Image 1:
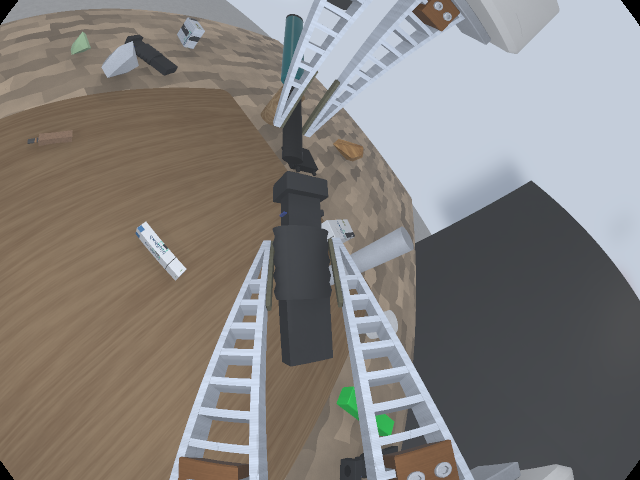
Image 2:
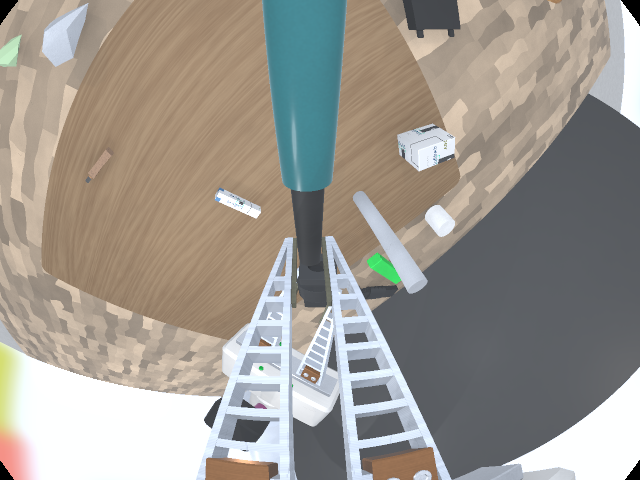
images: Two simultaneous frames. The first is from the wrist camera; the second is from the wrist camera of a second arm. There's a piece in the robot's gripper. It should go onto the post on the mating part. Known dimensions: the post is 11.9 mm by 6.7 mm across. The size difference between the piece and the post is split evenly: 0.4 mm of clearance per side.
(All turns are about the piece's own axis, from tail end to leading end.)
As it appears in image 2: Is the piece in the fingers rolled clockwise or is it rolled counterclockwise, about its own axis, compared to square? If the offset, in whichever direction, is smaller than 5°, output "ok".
counterclockwise
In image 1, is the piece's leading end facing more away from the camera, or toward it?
away
